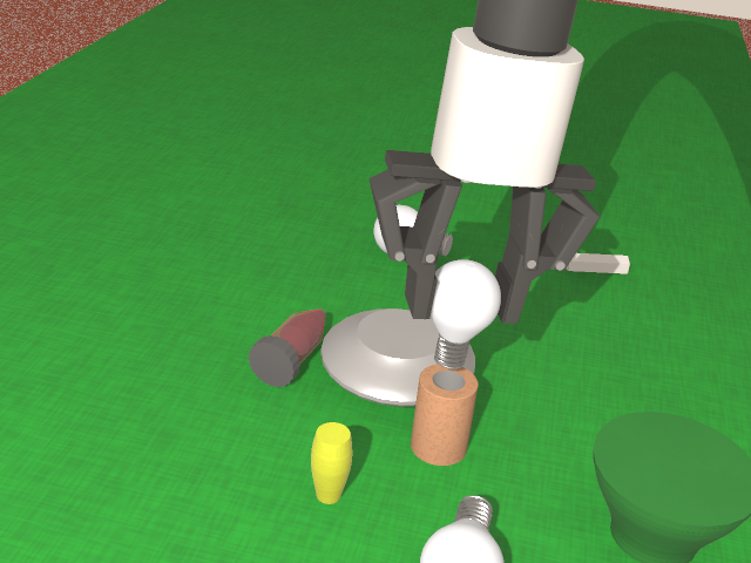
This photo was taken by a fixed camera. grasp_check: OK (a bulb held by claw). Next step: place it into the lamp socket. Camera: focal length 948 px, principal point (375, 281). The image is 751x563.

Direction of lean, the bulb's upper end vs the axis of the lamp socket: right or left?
right
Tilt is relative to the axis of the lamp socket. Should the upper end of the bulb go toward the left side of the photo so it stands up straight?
Yes
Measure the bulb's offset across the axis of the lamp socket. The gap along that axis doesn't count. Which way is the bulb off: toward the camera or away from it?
Away from the camera, 2.2 mm.
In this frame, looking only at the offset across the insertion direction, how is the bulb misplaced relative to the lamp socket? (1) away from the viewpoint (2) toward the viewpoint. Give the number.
1
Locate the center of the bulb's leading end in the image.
(449, 360)
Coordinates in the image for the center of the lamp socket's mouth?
(448, 380)
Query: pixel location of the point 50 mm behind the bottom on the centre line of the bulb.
(467, 279)
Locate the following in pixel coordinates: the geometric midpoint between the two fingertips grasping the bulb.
(460, 308)
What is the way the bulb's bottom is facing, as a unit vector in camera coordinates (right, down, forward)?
[-0.14, 0.87, 0.48]
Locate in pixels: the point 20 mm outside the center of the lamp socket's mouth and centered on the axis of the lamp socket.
(453, 350)
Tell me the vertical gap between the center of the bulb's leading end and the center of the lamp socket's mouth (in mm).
11.2 mm
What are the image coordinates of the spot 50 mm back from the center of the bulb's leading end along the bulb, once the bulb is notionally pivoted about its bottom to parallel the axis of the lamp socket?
(461, 280)
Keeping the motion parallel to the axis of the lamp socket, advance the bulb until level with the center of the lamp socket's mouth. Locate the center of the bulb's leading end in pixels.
(446, 377)
